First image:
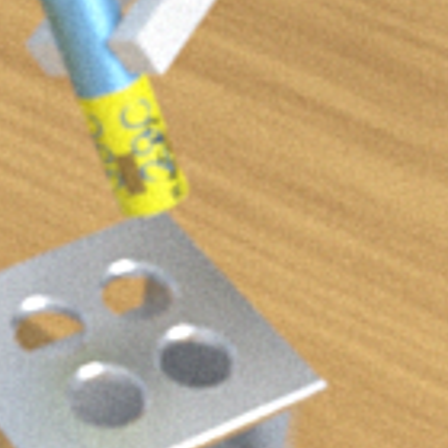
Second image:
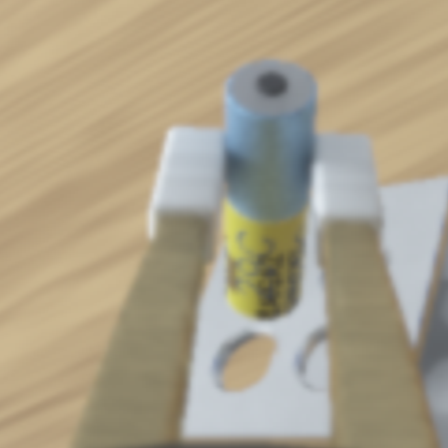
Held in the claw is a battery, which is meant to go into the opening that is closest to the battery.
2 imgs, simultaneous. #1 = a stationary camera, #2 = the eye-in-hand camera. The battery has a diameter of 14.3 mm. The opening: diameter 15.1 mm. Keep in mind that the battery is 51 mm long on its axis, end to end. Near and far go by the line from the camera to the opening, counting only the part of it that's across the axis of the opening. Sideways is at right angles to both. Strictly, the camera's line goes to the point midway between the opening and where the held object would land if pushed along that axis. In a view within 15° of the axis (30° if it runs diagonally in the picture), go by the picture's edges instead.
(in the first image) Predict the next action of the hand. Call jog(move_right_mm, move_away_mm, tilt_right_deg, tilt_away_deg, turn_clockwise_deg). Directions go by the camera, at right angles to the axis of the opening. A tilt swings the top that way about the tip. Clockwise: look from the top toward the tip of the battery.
jog(-1.5, -1.1, 25, -21, 0)
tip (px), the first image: (154, 201)
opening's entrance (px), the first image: (137, 290)
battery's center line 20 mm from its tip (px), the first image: (121, 113)
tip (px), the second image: (263, 292)
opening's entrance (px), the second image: (329, 354)
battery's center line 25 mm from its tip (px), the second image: (267, 199)
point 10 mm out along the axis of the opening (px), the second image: (305, 327)
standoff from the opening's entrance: 25.0 mm
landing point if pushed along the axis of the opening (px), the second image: (327, 362)
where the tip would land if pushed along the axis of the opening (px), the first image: (145, 287)
